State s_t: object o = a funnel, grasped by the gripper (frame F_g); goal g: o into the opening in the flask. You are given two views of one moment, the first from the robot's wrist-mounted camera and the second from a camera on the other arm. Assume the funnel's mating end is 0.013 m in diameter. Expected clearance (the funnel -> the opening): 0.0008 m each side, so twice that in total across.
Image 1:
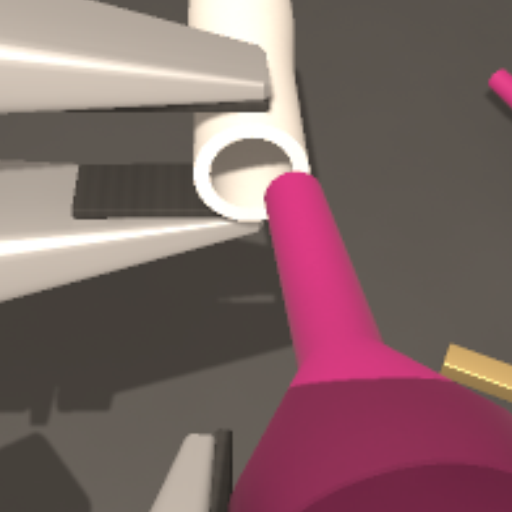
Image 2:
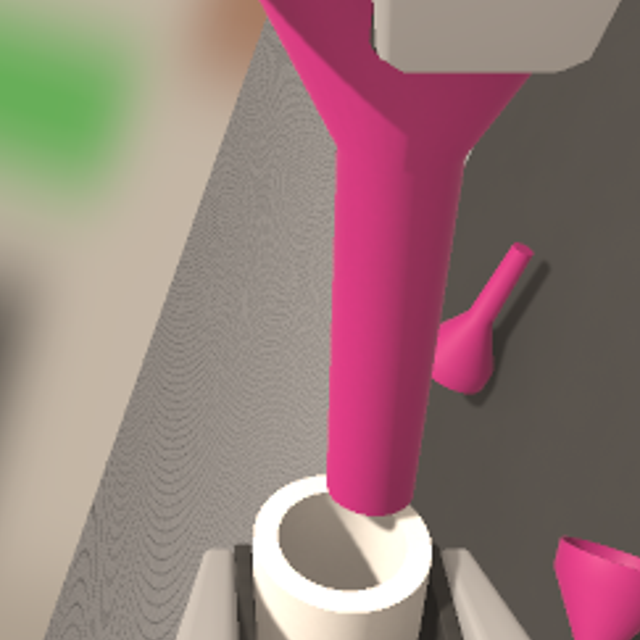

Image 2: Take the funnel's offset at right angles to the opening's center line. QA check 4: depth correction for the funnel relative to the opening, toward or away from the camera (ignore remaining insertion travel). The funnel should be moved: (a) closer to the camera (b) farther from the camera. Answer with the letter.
a
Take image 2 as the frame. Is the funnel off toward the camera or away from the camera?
away from the camera
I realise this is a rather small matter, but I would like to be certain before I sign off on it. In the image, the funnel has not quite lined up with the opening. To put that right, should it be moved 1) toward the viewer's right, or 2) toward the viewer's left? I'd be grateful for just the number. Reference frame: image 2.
2
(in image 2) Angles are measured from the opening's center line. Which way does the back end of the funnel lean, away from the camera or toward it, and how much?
Away from the camera, 5 degrees.
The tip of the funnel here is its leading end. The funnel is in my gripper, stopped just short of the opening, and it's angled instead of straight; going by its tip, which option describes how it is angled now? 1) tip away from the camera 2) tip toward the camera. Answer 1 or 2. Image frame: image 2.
2
